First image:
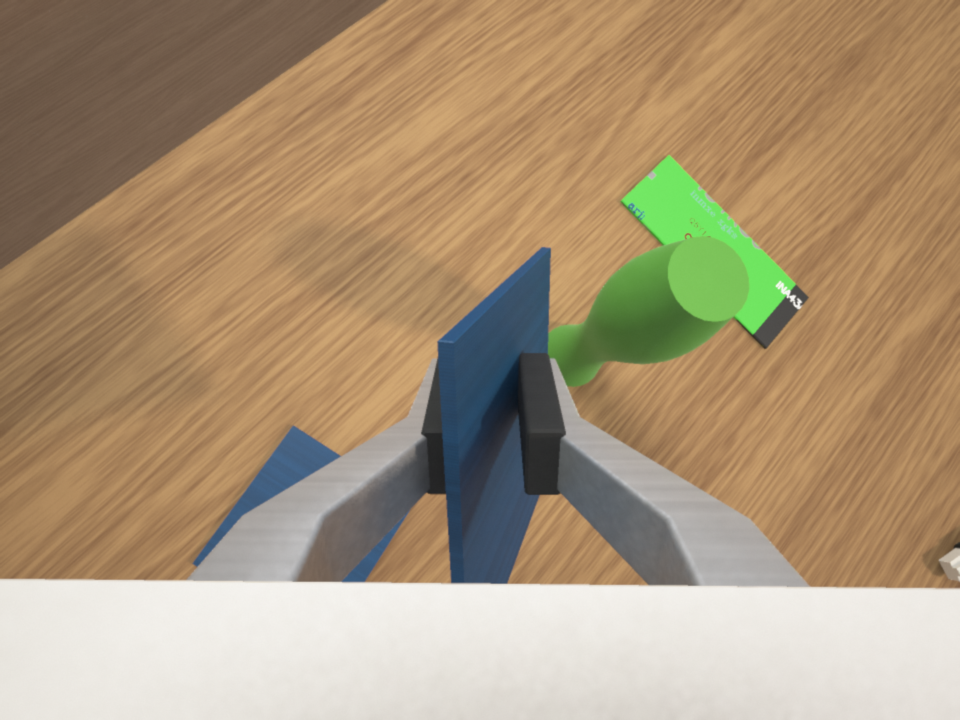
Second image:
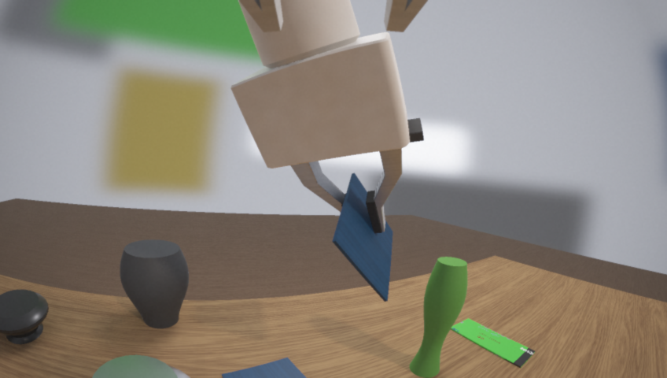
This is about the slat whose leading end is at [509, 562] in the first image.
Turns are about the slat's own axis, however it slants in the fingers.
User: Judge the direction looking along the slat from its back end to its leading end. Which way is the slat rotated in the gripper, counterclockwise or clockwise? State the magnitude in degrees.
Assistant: clockwise, 17°

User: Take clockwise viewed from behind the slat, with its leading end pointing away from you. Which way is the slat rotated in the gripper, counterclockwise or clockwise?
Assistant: clockwise

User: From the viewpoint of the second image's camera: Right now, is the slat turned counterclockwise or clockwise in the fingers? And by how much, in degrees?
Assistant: counterclockwise, 17°

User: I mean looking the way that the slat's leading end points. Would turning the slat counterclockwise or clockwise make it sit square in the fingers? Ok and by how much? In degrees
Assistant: counterclockwise, 17°

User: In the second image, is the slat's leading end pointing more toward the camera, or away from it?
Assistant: toward
